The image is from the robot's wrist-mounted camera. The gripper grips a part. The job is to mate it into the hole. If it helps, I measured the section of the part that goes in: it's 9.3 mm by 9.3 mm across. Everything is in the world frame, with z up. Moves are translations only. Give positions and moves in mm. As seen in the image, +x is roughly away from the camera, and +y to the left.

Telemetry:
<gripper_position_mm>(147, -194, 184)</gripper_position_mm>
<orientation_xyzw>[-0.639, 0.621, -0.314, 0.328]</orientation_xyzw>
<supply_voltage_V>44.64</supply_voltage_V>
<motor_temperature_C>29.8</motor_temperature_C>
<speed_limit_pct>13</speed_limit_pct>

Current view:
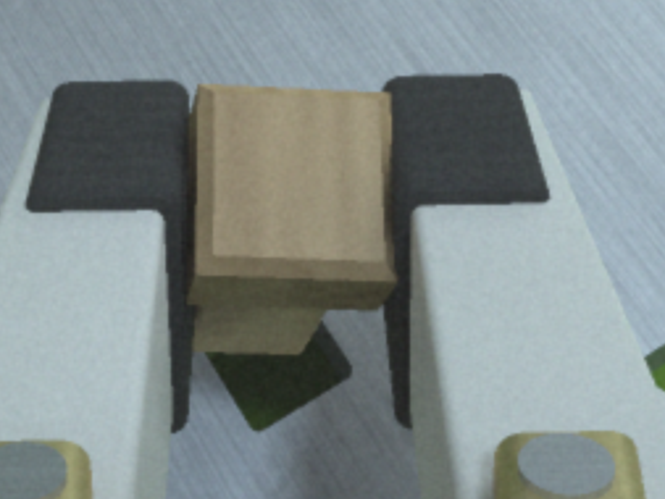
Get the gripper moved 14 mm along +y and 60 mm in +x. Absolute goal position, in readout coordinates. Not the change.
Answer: (207, -180, 184)
